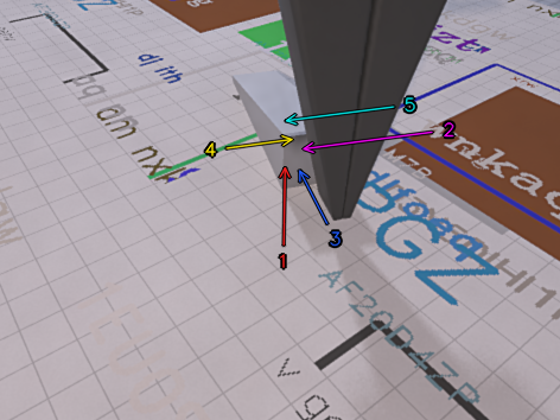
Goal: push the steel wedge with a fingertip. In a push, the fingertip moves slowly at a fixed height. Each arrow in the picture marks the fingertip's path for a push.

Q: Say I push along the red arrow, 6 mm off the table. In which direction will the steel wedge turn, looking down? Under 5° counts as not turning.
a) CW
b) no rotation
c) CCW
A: b
